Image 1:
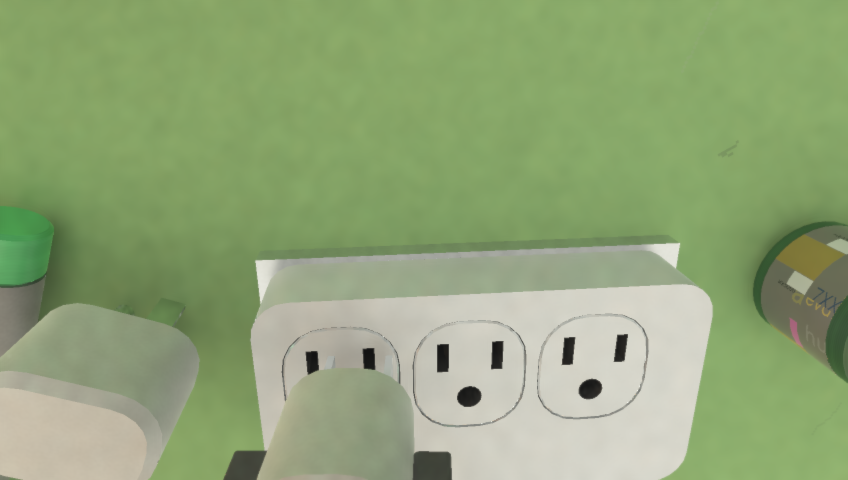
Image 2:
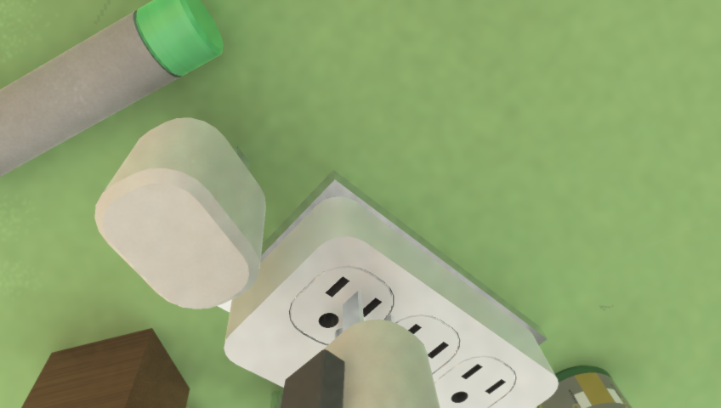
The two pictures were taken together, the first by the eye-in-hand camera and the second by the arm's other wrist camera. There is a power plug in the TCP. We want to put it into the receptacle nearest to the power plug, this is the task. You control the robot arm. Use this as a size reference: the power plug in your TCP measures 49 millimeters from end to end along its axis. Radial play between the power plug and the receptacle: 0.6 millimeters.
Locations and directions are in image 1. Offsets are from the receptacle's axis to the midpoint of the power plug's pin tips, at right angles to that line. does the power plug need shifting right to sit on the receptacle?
no

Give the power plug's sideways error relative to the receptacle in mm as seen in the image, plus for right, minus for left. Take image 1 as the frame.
+4 mm

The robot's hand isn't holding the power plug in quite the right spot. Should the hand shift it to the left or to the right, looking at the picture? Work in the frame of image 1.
It should shift it to the left.

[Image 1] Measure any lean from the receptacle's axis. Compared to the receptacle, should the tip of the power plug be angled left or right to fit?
Left.

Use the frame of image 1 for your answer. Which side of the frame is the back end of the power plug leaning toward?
Left

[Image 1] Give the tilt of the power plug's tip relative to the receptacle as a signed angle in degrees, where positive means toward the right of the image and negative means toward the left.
+5°

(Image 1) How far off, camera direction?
1 mm too close to the camera.

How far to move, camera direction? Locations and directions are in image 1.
1 mm away from the camera.
